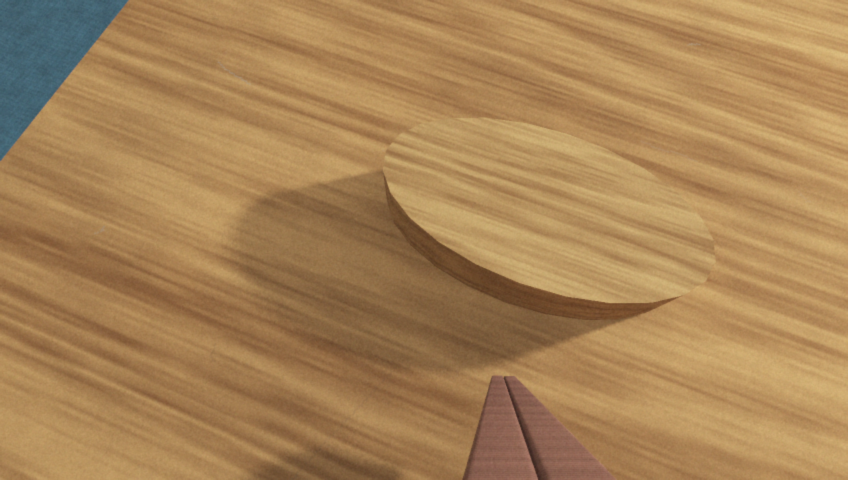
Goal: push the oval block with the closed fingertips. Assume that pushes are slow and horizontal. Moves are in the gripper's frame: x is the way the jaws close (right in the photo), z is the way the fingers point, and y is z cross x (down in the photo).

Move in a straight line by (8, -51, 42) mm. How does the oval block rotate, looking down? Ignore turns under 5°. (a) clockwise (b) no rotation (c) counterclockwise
a
